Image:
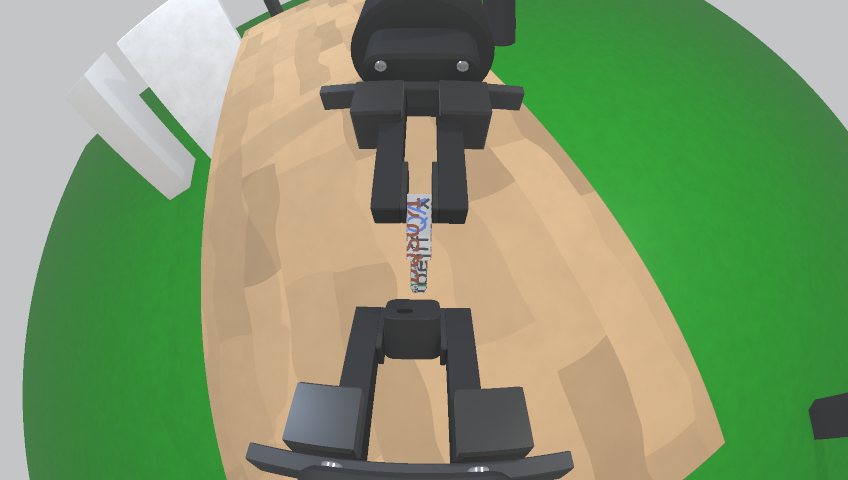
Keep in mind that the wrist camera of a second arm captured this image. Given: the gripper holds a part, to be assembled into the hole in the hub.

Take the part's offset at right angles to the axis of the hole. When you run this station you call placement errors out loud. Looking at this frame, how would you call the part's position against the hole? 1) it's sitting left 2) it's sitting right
2

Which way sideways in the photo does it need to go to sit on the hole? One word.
left

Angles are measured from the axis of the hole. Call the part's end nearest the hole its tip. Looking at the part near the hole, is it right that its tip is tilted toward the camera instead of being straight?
Yes

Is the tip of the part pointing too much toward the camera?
Yes
